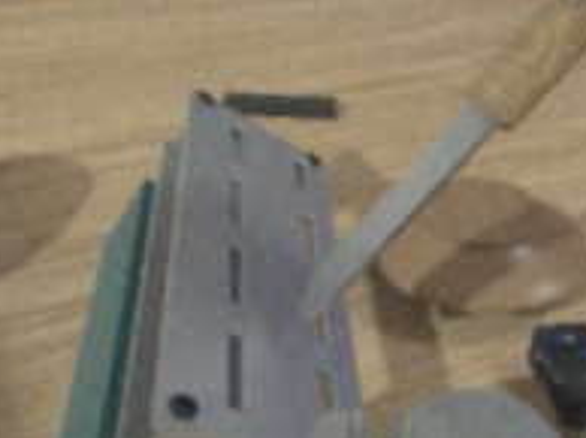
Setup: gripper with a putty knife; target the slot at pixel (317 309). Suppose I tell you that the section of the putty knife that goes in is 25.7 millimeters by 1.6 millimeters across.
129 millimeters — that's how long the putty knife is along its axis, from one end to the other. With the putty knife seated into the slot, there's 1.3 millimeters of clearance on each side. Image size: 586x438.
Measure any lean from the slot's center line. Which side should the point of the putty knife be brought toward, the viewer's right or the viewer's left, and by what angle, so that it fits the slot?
The viewer's right, 7°

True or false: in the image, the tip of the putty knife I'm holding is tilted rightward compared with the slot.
False

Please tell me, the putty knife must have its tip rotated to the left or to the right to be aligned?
To the right.

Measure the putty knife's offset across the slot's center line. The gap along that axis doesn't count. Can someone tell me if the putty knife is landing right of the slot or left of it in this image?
It's landing left of it.

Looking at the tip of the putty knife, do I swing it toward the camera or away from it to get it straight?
Away

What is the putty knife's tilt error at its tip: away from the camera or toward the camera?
The tip is off by 17° toward the camera.

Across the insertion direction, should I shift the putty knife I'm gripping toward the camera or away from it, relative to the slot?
I should shift it away from the camera.
